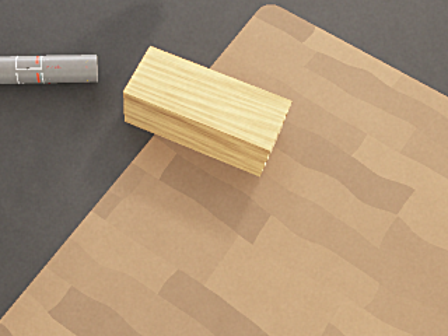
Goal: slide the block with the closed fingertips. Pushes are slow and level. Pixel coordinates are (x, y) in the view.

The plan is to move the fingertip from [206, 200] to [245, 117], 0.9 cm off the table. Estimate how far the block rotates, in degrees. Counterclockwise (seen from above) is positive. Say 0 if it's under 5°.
44
